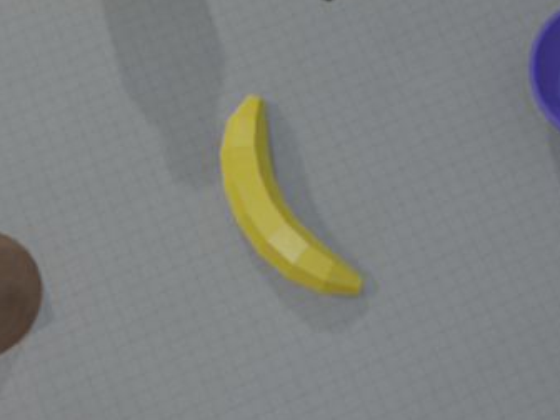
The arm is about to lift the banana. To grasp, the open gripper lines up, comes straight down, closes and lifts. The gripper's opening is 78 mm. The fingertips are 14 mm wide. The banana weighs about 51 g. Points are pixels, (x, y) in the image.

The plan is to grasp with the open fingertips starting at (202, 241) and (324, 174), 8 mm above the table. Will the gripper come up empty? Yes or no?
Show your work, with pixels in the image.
Way in: clear.
The fingers overlap it by 17 mm from their tips.
Width at the pads: 28 mm
Once gripped, the pads press on it head-on.
Weight: about 51 g
Center of mass: (271, 205), 7 mm horizontally from the middle of where it's gripped
The pads can hold that.
Answer: No
